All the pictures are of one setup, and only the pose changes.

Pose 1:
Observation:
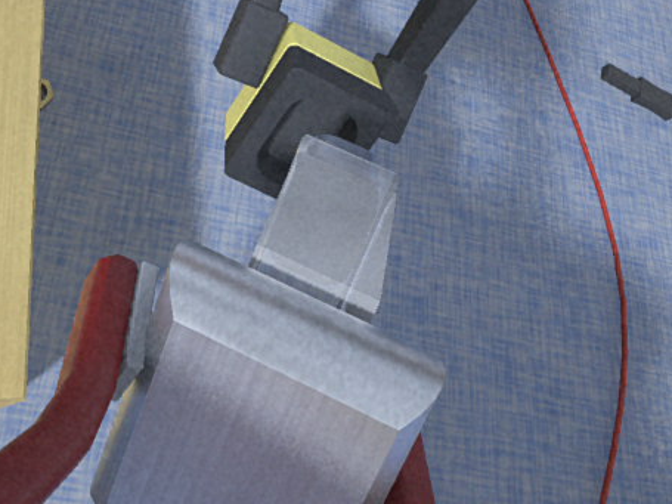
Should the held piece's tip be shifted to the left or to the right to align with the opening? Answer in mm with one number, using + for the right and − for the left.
-3.8
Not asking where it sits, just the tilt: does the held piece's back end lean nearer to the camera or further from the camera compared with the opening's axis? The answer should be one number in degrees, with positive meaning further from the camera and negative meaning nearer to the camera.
-11
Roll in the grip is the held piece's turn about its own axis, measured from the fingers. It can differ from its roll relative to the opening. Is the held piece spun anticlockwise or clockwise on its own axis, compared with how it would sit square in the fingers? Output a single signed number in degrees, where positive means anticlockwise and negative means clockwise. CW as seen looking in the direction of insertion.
12
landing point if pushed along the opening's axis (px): [319, 114]

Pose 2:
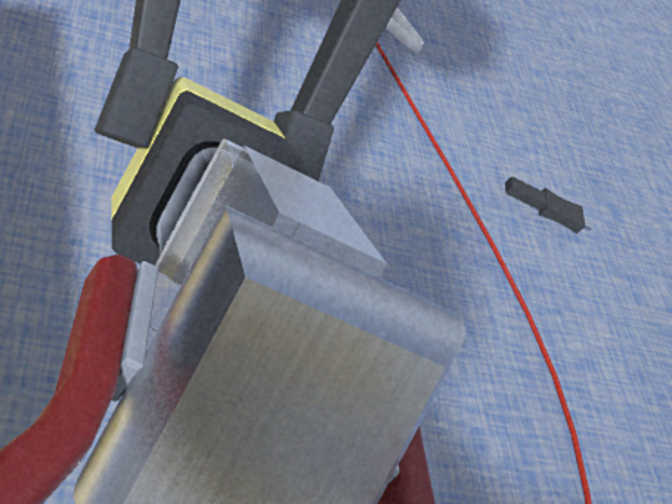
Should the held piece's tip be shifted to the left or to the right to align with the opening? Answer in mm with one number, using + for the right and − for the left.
-0.5
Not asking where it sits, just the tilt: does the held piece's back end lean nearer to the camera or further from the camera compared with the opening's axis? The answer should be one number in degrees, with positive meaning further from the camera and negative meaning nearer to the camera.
0
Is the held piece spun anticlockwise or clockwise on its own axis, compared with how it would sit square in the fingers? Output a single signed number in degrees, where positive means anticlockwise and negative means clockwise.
0
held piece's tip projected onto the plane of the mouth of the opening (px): [209, 200]

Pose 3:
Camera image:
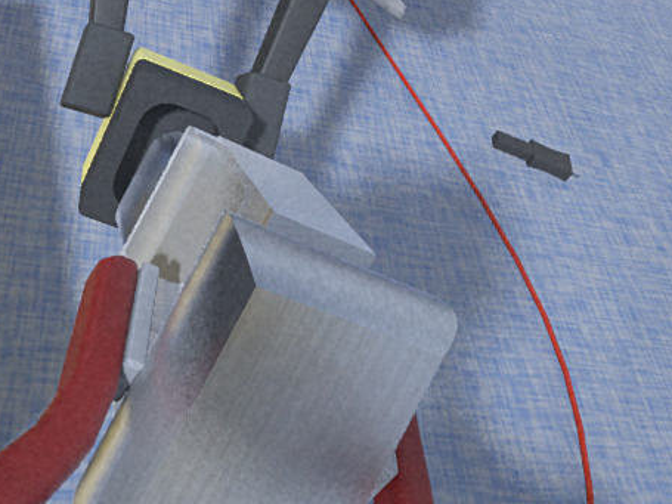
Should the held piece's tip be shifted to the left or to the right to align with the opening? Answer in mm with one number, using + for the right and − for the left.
0.3
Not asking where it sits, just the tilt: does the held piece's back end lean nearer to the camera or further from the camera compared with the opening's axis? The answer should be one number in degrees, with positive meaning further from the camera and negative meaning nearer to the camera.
5
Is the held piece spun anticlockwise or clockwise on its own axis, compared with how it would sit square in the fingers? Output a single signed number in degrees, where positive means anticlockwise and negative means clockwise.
0
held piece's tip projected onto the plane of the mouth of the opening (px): [166, 166]

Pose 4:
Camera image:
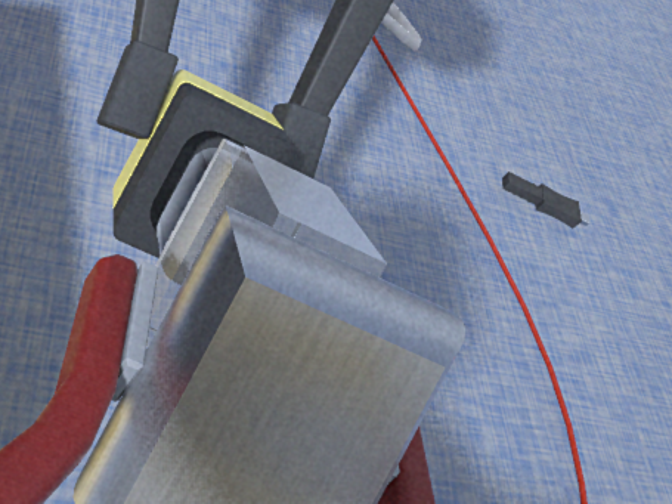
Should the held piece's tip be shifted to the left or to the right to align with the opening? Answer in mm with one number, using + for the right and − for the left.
0.0
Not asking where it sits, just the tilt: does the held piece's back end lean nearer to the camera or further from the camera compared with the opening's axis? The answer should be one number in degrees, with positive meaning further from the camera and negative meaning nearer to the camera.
0
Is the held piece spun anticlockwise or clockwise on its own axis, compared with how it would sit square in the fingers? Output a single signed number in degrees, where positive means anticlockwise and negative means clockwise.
0
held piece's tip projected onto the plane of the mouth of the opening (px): [207, 192]

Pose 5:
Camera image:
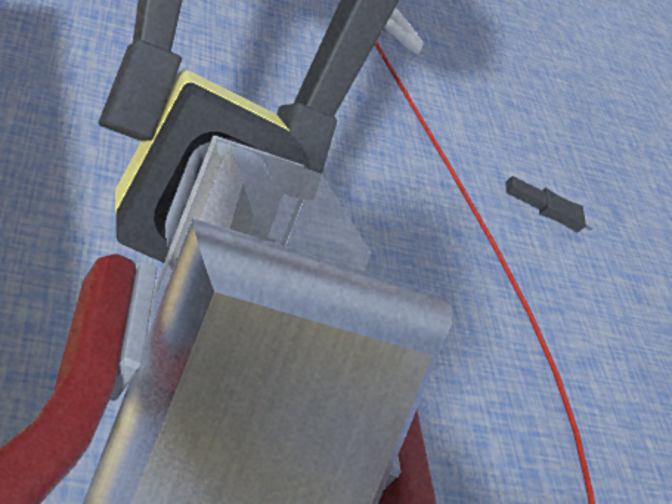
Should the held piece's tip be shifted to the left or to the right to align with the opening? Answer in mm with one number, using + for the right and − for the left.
-0.6
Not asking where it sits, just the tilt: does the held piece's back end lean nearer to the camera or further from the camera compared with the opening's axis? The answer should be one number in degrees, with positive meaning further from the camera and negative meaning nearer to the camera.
1
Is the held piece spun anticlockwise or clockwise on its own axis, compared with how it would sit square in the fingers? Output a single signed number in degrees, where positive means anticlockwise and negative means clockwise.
8
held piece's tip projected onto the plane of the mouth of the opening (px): [214, 192]

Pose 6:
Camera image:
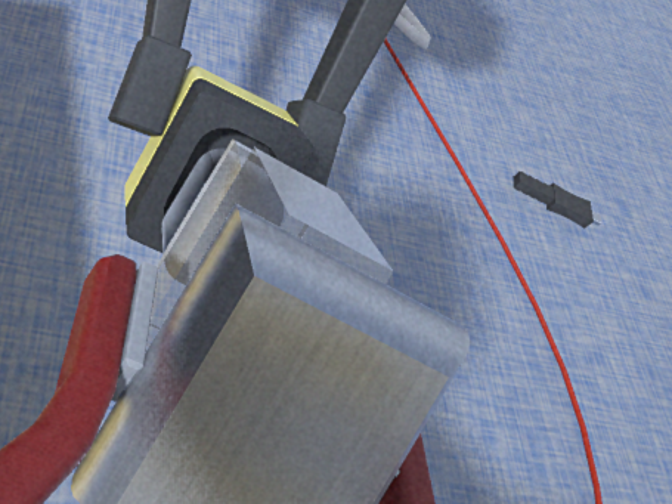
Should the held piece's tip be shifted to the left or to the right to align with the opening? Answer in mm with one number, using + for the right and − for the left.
2.0
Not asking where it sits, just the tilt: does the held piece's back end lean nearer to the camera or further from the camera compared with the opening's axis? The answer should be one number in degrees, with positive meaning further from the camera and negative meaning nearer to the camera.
0
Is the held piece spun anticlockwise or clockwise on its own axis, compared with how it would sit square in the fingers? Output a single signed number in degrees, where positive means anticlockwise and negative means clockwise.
-3
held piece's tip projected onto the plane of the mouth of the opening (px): [213, 199]

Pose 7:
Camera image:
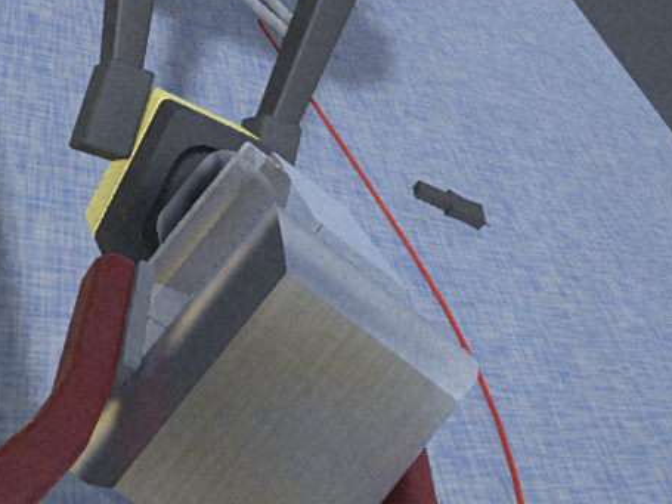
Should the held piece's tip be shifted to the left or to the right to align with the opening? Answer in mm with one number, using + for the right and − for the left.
-1.9
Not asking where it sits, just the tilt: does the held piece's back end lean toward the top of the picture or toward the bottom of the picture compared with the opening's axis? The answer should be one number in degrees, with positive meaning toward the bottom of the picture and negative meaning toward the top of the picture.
2
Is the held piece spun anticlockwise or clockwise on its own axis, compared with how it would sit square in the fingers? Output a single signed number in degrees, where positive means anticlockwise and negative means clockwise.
-11
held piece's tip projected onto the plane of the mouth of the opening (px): [207, 199]
